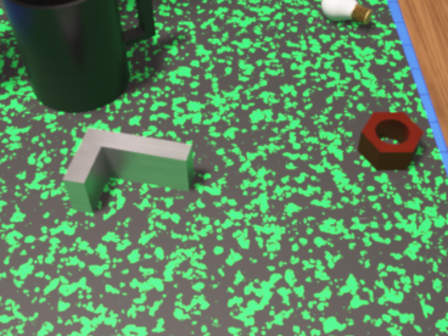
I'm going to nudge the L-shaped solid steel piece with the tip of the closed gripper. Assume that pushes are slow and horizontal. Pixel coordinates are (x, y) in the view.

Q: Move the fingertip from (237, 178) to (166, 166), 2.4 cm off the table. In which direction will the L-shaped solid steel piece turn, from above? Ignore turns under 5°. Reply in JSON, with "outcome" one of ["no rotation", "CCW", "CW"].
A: {"outcome": "no rotation"}
